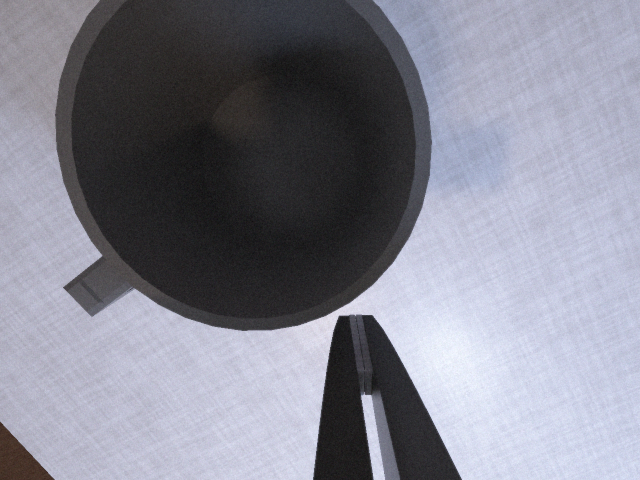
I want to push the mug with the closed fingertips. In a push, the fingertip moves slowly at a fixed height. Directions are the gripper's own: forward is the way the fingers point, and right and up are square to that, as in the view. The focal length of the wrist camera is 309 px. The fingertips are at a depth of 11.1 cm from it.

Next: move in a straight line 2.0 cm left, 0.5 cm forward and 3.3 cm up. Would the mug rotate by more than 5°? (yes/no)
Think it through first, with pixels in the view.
The push goes from (355, 324) to (296, 234).
In the view, it goes mostly up.
The center of mass is at (263, 173). Projected to the push's height, it's at (252, 174).
The push's line passes through the center of mass.
Pushing up, through the center of mass, slides it with almost no turn.
Answer: no
